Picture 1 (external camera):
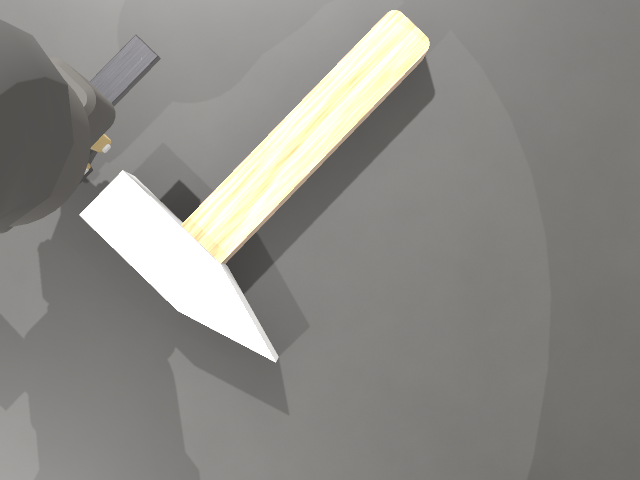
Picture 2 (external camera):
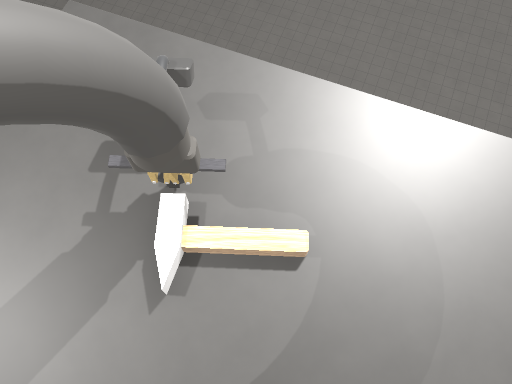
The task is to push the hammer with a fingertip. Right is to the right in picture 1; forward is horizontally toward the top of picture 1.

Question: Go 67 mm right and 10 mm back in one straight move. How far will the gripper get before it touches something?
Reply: About 15 mm
